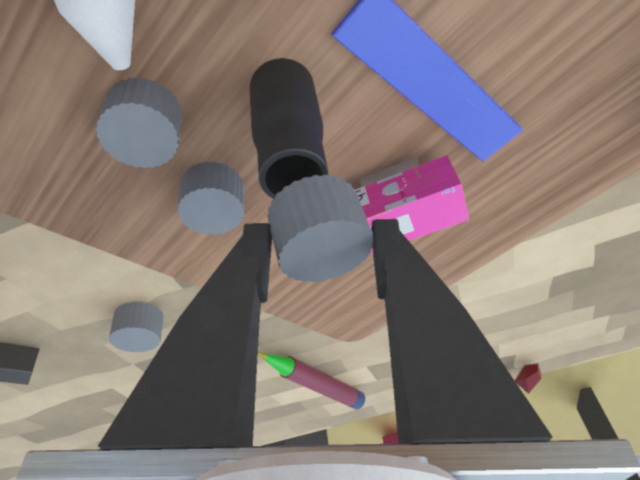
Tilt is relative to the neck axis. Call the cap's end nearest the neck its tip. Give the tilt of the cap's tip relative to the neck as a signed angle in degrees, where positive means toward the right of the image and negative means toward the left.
-7°
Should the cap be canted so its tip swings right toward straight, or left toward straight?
Right
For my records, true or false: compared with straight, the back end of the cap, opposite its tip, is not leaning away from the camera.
False
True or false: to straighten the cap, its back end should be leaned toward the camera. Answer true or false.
true
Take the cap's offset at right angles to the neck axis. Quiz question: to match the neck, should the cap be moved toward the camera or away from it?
Toward it
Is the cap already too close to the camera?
No
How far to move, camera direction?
5.1 mm toward the camera.
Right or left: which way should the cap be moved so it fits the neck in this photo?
left
